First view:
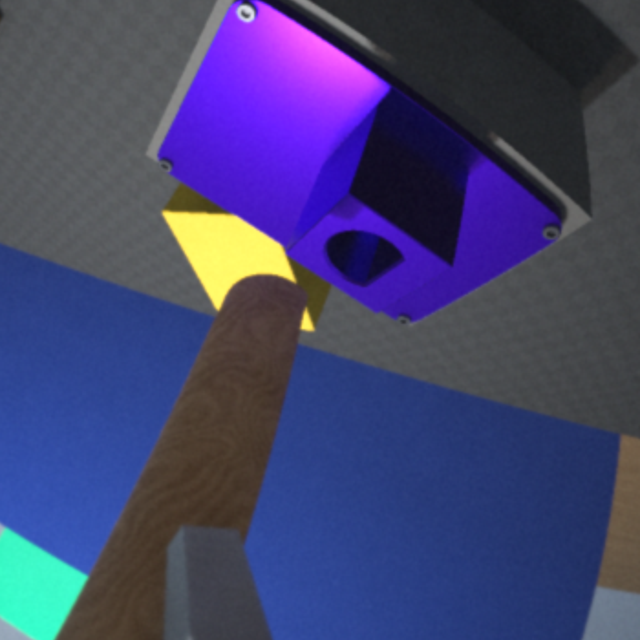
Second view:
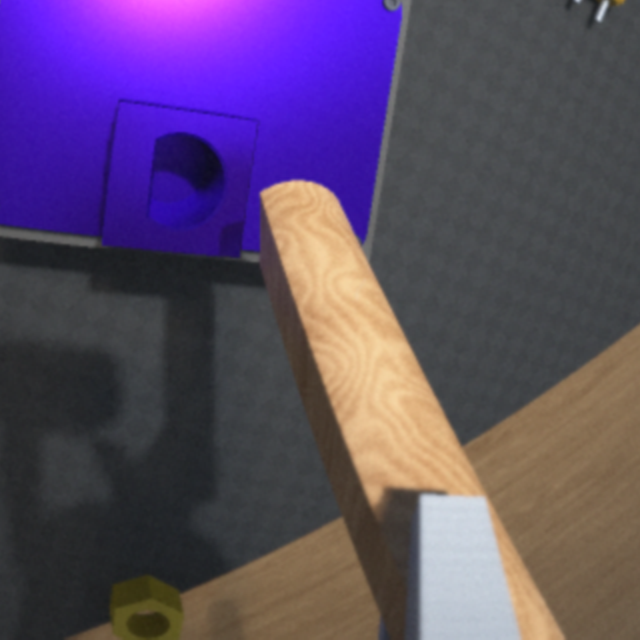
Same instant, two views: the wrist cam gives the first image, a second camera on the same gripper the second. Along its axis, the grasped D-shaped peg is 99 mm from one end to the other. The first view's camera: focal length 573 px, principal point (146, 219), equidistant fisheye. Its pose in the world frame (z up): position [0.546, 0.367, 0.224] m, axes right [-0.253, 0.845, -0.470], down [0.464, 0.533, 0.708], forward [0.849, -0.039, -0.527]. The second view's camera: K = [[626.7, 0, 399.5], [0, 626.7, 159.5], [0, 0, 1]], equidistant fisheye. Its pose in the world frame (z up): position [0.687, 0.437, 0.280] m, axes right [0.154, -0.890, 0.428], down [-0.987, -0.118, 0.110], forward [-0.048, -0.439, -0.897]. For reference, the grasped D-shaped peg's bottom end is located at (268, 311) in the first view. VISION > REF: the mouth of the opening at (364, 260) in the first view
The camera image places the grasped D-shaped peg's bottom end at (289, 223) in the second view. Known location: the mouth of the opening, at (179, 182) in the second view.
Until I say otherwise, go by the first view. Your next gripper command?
Tilt the grasped D-shaped peg's rear end 6 degrees left and 25 degrees away from the camera, pivoting on its tip. Turn it 13 degrees clockwise, as seen from its rear end. Shift the grasped D-shaped peg 18.7 mm right and 8.6 mm away from the camera. Then guide it straight in.
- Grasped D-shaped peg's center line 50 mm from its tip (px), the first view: (217, 464)
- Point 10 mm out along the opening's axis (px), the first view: (355, 288)
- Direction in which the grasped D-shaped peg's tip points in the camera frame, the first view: [0.35, -0.41, 0.84]
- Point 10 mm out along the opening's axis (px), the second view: (183, 188)
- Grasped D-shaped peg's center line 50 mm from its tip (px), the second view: (363, 416)
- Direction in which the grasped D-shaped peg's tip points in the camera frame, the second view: [-0.35, -0.53, 0.77]
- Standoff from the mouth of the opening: 32.0 mm
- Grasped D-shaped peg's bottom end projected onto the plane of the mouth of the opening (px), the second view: (256, 198)
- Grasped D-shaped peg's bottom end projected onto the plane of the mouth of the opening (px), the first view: (309, 219)
